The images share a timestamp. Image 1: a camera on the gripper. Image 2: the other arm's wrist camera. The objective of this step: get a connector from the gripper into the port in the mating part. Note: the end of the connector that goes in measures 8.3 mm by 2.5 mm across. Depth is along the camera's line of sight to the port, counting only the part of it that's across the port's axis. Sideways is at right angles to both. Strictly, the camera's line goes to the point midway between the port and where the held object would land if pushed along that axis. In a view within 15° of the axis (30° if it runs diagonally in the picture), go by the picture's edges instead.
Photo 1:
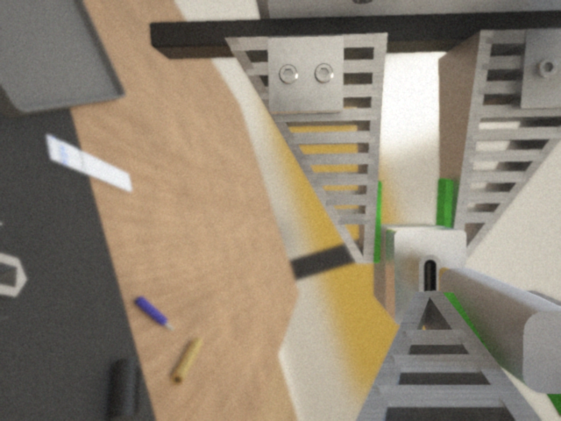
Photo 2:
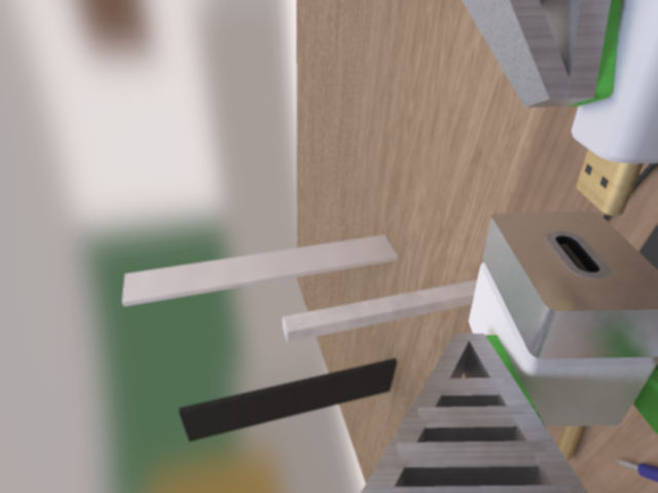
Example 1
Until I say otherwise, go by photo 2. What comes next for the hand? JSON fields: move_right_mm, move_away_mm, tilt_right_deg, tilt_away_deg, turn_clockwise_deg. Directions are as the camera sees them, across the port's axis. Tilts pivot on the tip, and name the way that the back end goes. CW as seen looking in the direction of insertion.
{"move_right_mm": -0.2, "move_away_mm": 0.0, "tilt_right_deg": 0, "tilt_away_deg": 0, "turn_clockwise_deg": 0}

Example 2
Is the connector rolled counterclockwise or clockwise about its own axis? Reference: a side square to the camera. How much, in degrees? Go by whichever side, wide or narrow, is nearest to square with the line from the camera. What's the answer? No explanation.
34° counterclockwise
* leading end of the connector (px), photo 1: x=444, y=285
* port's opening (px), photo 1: x=430, y=278
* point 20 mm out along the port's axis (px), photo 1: x=472, y=302
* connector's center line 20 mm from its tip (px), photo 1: x=496, y=317
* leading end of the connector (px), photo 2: x=597, y=200
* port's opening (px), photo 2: x=576, y=253
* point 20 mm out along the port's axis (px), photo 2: x=631, y=102
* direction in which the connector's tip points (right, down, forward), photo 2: [0.03, 0.83, 0.56]
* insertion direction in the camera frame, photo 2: [0.03, 0.82, 0.57]
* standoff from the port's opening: 8.1 mm
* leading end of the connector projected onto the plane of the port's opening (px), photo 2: x=578, y=253
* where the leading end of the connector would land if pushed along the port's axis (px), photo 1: x=429, y=277

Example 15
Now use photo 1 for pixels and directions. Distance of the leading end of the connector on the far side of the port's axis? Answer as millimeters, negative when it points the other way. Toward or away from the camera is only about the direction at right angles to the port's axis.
-0.2
